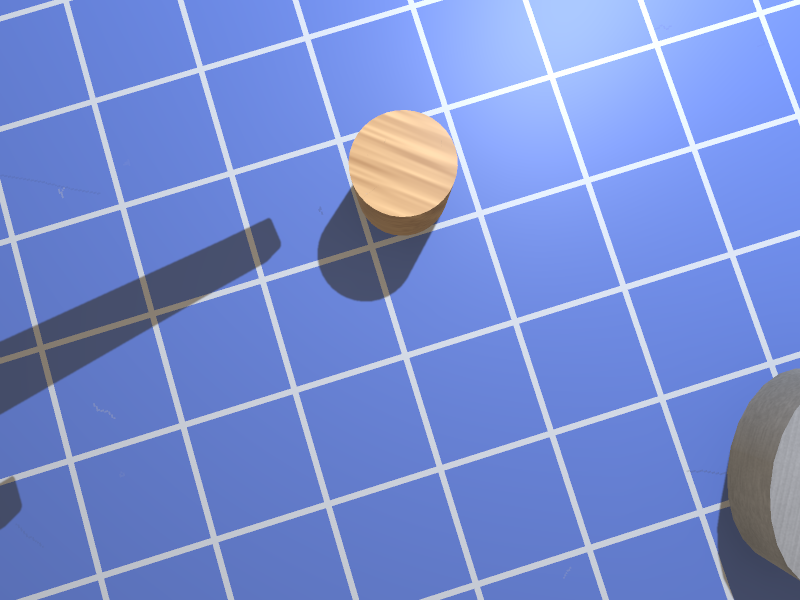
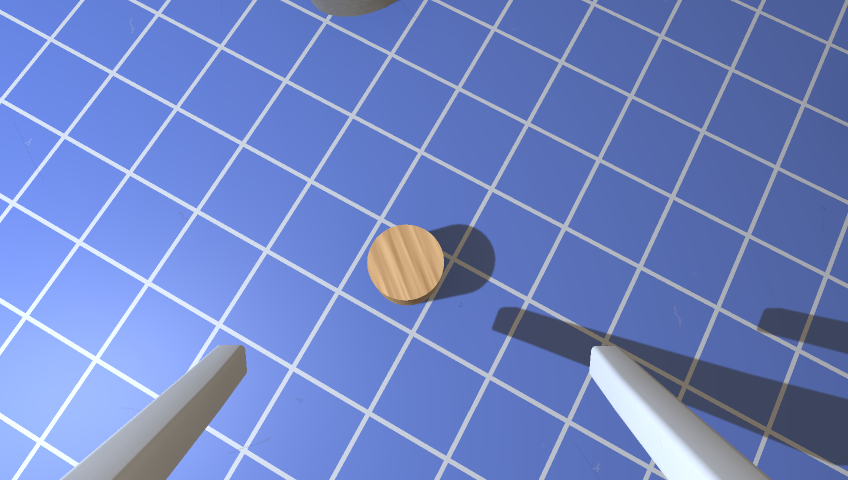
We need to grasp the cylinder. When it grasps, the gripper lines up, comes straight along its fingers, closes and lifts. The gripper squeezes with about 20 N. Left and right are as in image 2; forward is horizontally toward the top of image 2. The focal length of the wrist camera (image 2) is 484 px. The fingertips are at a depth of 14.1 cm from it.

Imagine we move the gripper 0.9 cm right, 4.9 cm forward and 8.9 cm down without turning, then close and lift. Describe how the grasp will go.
It's held firmly, and lifts cleanly.
